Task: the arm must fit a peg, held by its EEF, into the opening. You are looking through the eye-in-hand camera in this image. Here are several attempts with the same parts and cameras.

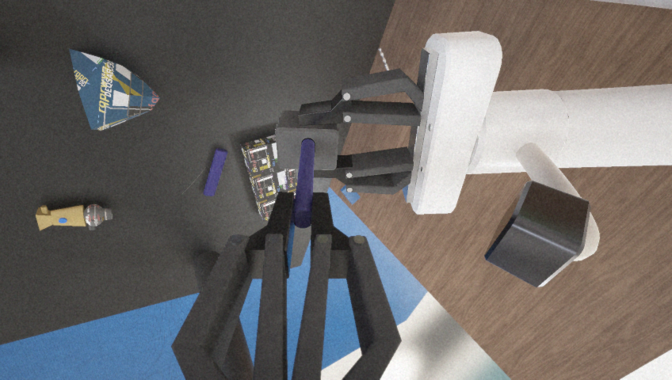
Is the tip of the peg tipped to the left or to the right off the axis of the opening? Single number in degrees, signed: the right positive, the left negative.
0
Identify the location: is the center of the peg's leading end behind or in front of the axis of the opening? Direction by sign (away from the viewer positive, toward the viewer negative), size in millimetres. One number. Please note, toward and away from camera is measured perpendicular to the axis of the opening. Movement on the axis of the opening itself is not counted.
0.0
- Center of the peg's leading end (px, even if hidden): (308, 147)
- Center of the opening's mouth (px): (308, 147)
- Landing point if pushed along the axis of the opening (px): (308, 147)

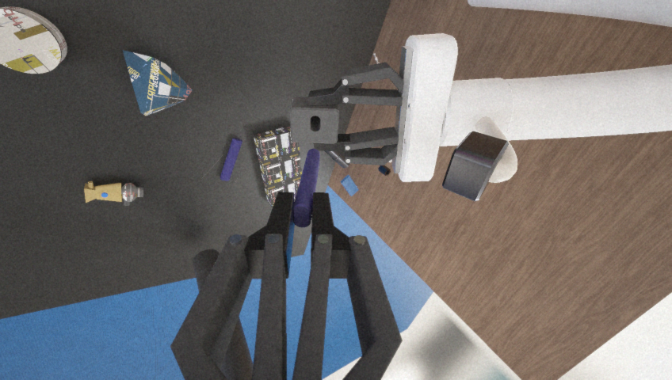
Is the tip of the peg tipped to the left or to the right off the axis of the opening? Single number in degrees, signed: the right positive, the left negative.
4
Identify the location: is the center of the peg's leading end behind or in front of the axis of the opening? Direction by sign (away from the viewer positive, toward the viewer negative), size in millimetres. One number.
2.2
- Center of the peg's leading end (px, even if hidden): (313, 157)
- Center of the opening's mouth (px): (315, 123)
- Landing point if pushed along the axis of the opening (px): (315, 126)

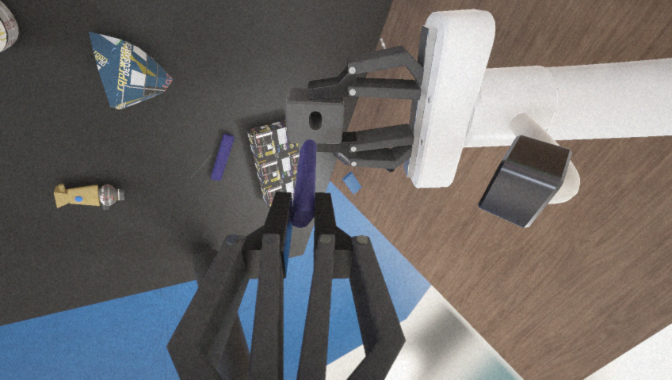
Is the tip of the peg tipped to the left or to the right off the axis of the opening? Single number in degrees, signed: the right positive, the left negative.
0
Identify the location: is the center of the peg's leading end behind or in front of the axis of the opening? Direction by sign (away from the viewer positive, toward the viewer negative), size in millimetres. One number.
10.4
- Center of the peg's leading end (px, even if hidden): (308, 147)
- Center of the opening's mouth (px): (315, 120)
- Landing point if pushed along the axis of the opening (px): (309, 132)

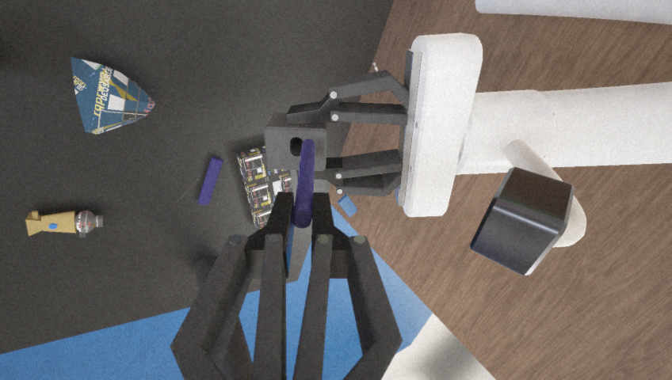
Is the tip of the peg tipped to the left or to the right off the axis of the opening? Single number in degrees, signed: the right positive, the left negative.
-1
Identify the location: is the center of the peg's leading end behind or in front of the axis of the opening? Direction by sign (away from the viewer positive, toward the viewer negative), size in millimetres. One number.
-1.8
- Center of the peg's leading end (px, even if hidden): (308, 147)
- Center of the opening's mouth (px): (296, 147)
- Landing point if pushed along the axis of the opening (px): (308, 146)
